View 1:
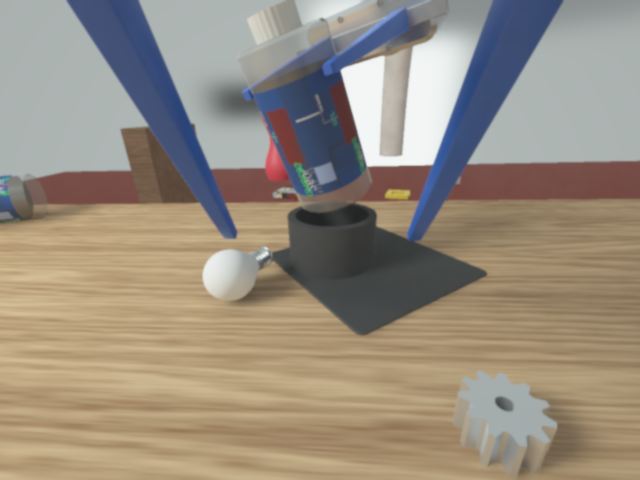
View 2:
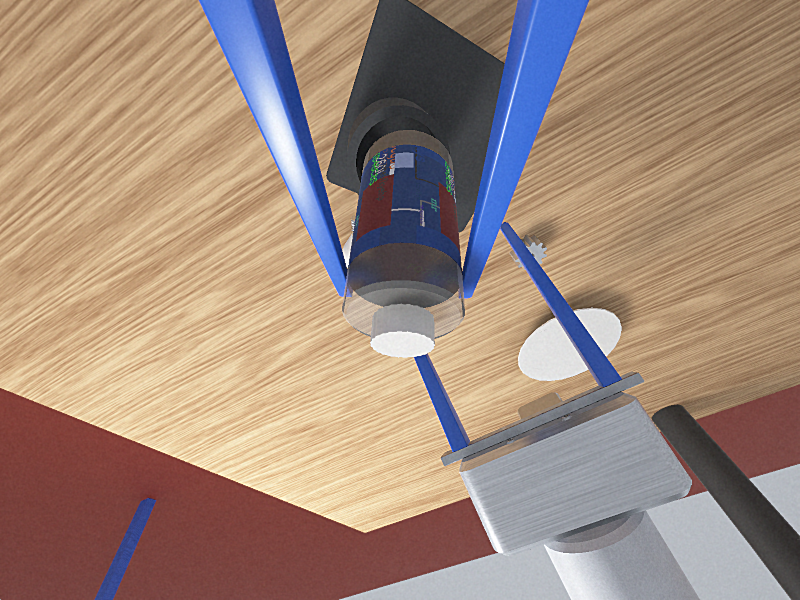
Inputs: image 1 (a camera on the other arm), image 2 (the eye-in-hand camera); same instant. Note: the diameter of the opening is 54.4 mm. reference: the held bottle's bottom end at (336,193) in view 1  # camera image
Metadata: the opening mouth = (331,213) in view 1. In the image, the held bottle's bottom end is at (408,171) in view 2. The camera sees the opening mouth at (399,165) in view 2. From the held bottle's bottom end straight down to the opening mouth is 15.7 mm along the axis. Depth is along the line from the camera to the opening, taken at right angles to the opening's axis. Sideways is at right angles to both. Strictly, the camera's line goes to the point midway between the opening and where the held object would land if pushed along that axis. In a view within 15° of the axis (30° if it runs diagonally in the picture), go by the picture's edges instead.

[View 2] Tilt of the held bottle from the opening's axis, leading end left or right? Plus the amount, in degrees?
right, 15.4°
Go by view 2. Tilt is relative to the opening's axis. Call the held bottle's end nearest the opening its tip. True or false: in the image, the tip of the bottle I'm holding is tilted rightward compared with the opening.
True
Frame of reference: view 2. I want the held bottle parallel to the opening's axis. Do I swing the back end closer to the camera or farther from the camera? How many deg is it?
closer, 15.4°
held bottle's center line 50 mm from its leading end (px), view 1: (311,125)
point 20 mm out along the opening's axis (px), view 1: (331,187)
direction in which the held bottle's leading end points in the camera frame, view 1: [0.33, 0.77, 0.55]
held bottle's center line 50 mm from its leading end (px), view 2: (406,233)
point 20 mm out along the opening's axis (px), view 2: (403,175)
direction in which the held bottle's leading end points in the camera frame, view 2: [0.03, -0.85, 0.53]
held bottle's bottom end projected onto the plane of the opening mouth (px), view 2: (404,163)
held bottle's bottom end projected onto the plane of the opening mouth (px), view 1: (336,214)
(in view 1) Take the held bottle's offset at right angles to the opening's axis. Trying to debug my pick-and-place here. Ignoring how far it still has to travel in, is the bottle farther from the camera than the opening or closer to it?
Closer
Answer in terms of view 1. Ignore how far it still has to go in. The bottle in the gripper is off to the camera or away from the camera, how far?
To the camera, 1 mm.
